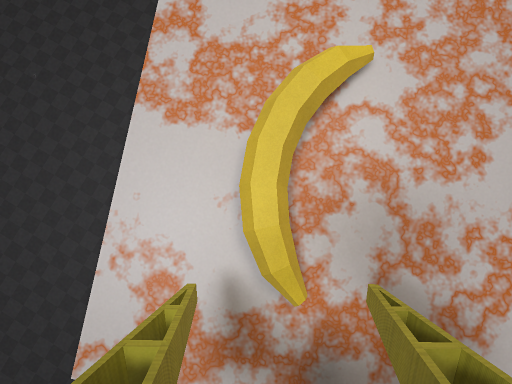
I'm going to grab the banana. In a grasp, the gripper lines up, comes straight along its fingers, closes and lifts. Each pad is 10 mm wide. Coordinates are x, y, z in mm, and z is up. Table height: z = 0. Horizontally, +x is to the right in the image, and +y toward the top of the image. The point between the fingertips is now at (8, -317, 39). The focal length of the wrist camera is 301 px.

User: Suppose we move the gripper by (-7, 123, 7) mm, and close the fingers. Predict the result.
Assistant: The fingers miss it, and close on air.
